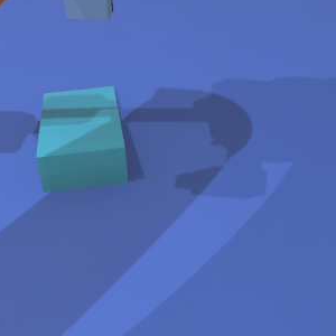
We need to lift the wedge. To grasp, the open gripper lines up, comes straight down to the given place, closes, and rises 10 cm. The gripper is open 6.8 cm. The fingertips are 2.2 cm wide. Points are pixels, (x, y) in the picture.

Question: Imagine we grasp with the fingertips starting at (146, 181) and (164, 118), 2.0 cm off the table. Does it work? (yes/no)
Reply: no
